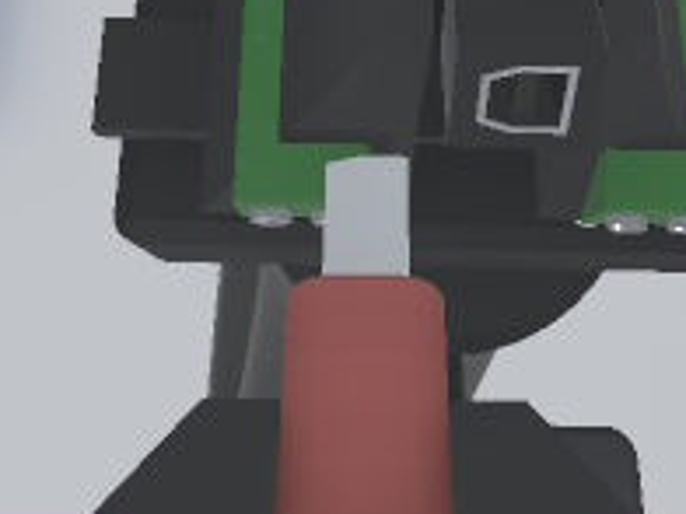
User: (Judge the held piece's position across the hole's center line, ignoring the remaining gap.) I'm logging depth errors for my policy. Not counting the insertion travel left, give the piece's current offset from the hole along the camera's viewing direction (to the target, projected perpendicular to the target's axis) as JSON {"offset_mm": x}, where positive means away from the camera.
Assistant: {"offset_mm": -3}

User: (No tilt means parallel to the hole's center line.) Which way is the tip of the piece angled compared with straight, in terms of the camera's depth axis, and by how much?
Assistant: Toward the camera, 5°

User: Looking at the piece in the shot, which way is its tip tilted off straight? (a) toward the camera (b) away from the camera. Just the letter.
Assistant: a

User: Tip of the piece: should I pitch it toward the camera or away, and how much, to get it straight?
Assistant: Away, 5°

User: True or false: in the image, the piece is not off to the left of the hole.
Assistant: False

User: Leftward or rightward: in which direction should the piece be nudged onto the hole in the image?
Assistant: Rightward

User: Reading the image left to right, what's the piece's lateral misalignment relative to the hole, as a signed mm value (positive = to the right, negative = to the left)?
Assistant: -16 mm
